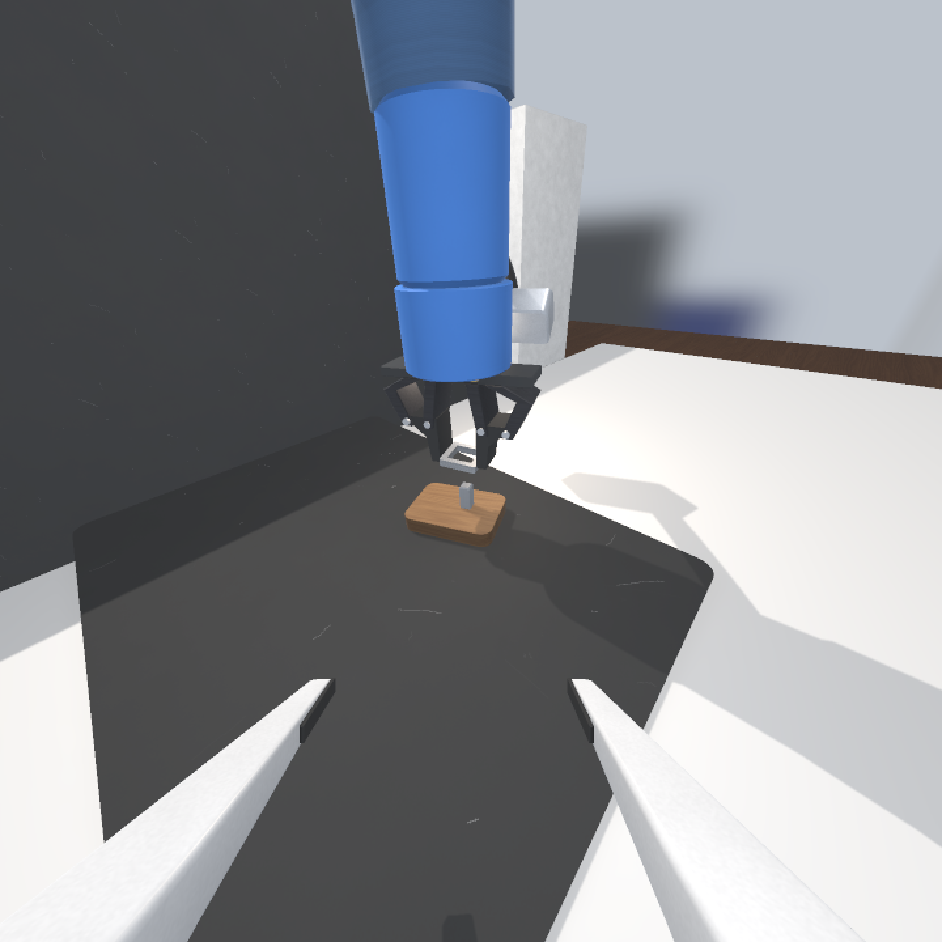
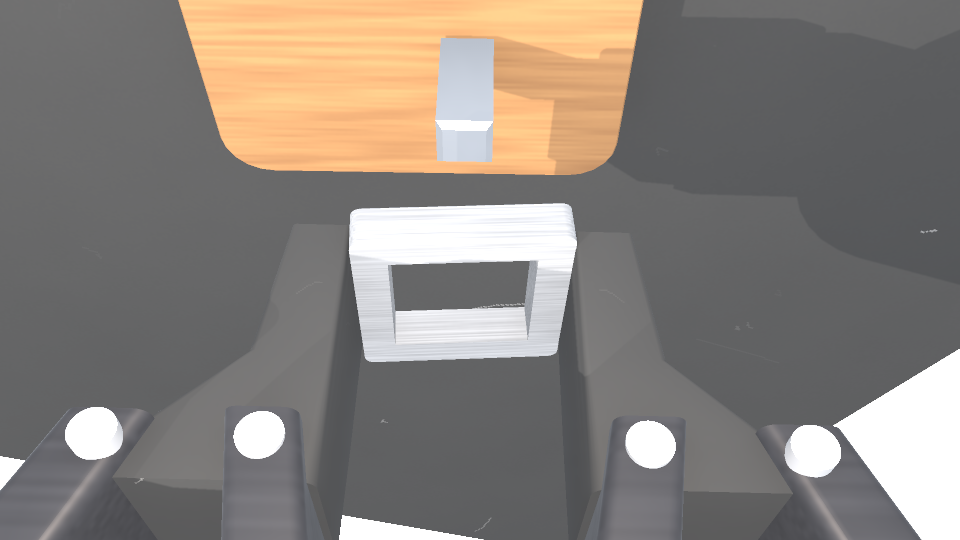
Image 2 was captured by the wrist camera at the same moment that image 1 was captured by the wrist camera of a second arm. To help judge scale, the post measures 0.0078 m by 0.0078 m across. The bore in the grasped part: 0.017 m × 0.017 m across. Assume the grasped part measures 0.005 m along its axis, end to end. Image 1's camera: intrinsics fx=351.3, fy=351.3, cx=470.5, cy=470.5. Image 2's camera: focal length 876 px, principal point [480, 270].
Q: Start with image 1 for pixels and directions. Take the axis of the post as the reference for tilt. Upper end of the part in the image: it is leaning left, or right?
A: right
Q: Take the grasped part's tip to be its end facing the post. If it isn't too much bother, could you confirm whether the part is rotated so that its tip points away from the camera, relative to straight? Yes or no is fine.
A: Yes
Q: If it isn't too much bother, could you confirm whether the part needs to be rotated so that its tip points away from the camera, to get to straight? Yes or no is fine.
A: No
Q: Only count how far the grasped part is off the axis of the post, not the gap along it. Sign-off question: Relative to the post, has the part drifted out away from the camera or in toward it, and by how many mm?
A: In toward the camera, 0.8 mm
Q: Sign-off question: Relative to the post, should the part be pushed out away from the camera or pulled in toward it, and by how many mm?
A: Out away from the camera, 0.8 mm
